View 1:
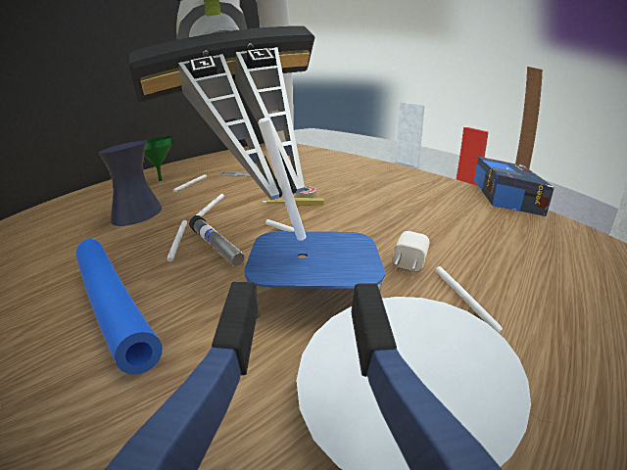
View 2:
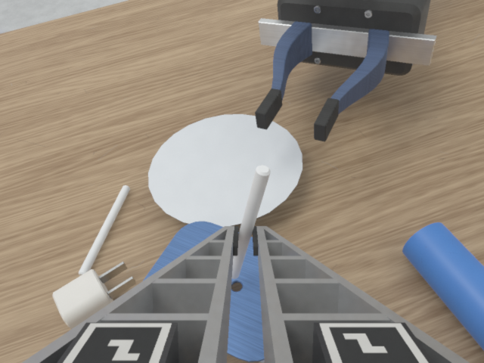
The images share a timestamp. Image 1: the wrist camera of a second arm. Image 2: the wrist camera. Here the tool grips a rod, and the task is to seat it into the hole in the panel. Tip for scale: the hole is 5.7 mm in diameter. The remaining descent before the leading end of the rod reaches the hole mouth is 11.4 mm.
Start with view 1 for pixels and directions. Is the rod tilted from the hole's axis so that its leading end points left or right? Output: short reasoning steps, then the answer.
Leading end at [301, 238]
50 mm back along its center line: [276, 161]
If it were straight, that would be at [301, 153]
The difference has a component of 24.1 px left
At about 1.98 px/mm, that's 24.1 / 1.98 = 12.2 mm
Its tail end leans asin(12.2 / 50) = 14° that way, so its leading end points right
So: right
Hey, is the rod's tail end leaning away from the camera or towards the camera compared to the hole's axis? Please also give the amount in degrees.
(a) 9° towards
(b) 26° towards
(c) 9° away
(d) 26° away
a
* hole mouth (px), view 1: [302, 255]
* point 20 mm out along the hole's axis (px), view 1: [301, 225]
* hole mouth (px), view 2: [236, 286]
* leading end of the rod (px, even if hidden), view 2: [233, 274]
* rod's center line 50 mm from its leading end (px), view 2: [252, 208]
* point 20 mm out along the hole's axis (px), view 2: [230, 265]
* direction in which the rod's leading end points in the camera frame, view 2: [-0.17, 0.69, 0.70]
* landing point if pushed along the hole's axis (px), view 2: [236, 286]
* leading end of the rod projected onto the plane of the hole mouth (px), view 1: [302, 255]
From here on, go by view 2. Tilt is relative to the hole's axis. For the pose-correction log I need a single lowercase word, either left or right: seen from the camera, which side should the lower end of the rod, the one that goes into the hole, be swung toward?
right
